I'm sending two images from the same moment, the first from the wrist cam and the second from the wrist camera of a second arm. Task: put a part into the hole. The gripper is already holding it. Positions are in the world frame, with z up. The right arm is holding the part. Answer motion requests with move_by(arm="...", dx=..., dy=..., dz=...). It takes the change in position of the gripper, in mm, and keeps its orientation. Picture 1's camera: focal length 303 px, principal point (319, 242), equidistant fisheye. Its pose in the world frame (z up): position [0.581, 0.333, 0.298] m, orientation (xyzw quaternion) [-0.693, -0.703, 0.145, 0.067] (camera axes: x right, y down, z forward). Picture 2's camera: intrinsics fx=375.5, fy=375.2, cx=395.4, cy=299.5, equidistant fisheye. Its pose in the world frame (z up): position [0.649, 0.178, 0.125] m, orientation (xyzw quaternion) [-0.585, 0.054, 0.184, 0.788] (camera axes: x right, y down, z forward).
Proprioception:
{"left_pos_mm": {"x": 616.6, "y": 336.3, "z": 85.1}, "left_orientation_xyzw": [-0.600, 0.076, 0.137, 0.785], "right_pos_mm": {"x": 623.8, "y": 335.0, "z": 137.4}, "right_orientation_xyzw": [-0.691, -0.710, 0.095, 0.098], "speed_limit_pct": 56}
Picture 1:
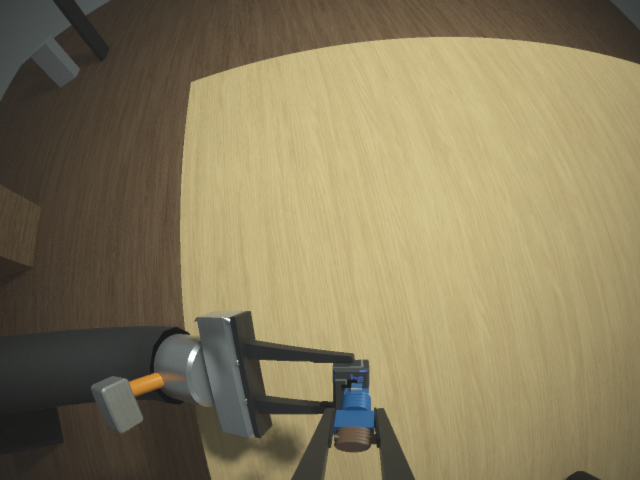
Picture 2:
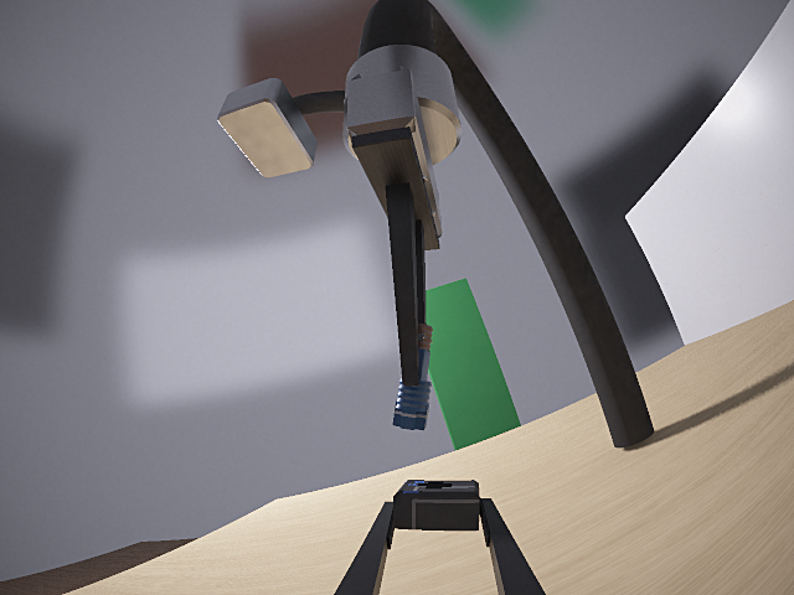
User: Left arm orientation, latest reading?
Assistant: [-0.600, 0.076, 0.137, 0.785]

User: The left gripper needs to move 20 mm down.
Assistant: move_by(arm="left", dx=0.0, dy=0.0, dz=-20.0)

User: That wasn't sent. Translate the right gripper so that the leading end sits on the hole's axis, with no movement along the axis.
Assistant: move_by(arm="right", dx=10.7, dy=-2.8, dz=-3.5)
